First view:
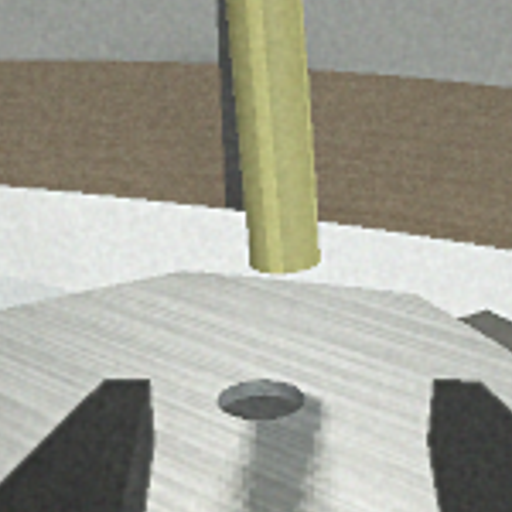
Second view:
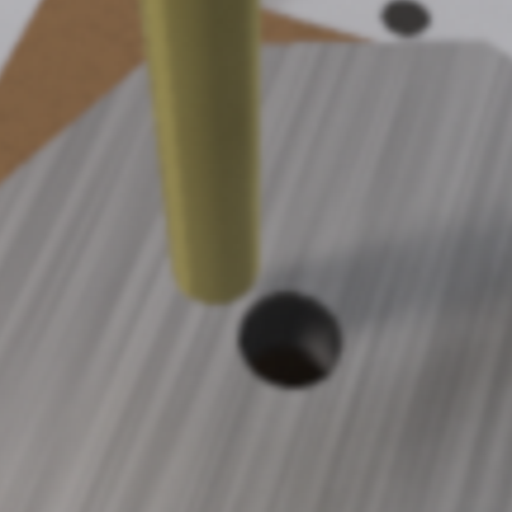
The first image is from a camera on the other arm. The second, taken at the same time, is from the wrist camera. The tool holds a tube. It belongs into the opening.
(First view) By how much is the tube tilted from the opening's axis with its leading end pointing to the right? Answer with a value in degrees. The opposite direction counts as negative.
2.9
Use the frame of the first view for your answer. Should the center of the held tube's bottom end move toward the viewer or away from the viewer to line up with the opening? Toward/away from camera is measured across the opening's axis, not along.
Toward
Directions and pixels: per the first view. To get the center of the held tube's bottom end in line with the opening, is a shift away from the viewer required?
No
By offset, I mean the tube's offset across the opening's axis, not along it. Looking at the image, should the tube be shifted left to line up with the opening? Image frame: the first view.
Yes
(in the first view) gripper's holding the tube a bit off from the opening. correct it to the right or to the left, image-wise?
to the left
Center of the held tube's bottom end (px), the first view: (285, 262)
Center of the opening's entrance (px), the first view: (261, 399)
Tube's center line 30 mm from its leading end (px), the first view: (269, 67)
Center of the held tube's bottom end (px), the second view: (215, 263)
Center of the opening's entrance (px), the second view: (289, 339)
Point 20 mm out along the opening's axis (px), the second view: (295, 268)
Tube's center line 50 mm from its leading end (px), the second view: (202, 46)
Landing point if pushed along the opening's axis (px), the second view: (215, 330)
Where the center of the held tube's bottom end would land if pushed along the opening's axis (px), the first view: (287, 373)
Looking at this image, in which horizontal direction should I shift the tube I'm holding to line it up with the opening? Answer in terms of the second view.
To the right.
